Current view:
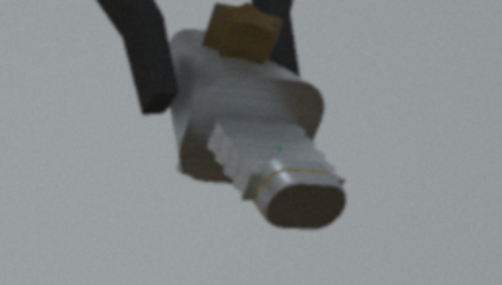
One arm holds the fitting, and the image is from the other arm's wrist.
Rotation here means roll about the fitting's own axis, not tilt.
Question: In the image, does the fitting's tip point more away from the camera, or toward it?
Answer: Toward
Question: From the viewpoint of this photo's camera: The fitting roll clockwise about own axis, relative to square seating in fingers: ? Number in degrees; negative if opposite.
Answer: 9
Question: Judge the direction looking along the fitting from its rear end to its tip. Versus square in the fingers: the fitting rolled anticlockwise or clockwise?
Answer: Anticlockwise
